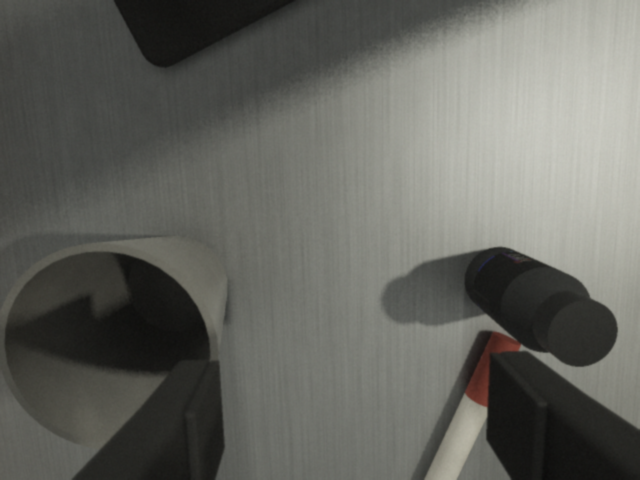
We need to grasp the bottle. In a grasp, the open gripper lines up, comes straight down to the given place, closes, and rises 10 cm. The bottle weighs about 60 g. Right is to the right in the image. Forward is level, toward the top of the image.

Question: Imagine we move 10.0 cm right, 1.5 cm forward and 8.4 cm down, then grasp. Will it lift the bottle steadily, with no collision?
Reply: No.
